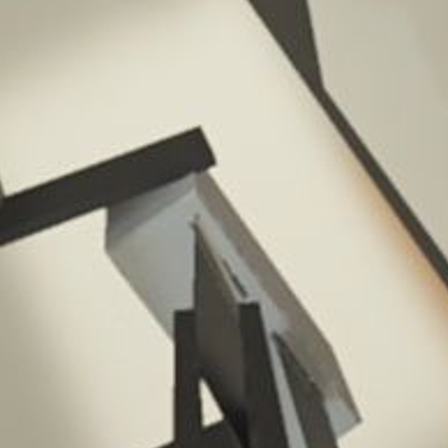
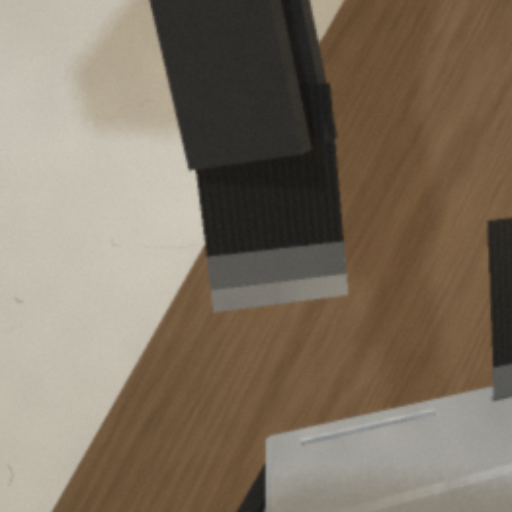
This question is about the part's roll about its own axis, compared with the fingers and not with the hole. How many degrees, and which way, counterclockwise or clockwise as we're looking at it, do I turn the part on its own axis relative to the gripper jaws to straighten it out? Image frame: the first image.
21 degrees clockwise
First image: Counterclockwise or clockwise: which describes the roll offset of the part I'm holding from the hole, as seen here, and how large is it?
Clockwise, 8°.
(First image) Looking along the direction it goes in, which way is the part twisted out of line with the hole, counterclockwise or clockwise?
It's twisted 8° clockwise out of line.
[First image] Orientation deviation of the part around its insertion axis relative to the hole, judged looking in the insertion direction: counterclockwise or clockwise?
clockwise
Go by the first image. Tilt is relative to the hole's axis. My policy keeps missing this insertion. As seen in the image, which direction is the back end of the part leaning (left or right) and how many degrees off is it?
Left, 7 degrees
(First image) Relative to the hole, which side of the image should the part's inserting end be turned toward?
Left
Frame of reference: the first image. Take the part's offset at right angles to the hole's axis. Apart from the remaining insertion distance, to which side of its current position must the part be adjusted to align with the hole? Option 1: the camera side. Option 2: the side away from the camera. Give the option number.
2
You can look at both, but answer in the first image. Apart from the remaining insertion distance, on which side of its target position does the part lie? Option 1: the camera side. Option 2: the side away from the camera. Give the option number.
1
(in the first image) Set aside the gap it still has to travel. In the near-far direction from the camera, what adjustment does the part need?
Move it farther from the camera.
